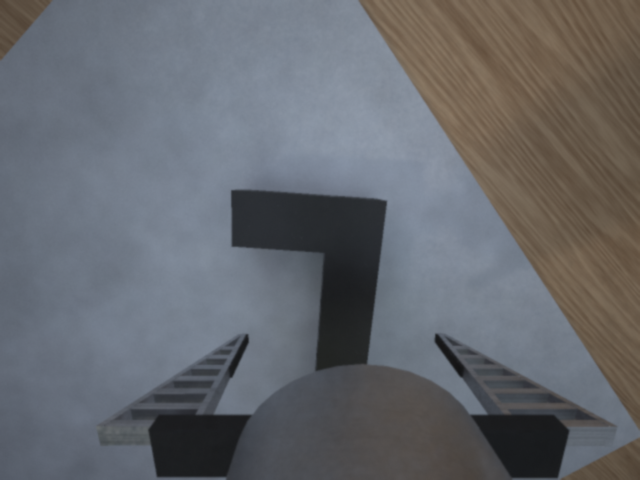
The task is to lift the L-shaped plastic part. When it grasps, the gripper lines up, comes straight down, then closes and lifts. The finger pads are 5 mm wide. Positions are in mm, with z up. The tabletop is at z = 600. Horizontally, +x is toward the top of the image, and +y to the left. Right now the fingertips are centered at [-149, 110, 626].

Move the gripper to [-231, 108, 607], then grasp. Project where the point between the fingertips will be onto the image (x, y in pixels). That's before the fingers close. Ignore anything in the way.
[340, 430]

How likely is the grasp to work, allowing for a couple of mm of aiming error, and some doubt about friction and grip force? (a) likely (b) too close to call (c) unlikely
c
